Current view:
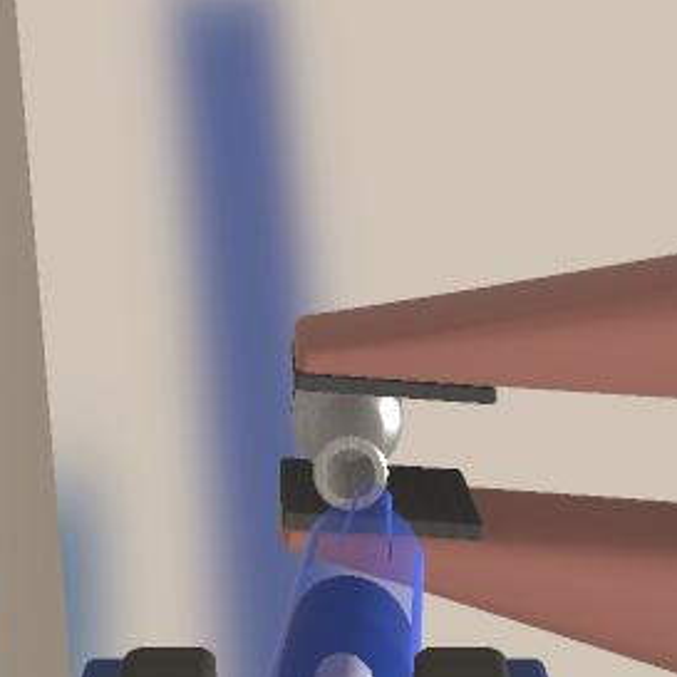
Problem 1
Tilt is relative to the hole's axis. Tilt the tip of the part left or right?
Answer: Left
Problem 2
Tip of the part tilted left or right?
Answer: Right
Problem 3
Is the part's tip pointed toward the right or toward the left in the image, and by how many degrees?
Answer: Toward the right, 7°
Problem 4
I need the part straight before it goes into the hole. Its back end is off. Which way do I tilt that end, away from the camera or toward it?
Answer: Away from the camera.
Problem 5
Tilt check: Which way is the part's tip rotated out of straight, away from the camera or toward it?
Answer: The tip is rotated 4° away from the camera.
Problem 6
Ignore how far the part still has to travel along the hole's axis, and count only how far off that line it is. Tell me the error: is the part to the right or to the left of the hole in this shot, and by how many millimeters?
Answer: To the right, 2.7 millimeters
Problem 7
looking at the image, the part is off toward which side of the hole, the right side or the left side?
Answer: the right side
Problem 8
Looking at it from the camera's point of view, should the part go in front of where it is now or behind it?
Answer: behind
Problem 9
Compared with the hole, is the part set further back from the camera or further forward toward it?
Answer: Further forward
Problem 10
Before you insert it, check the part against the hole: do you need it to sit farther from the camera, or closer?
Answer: Farther
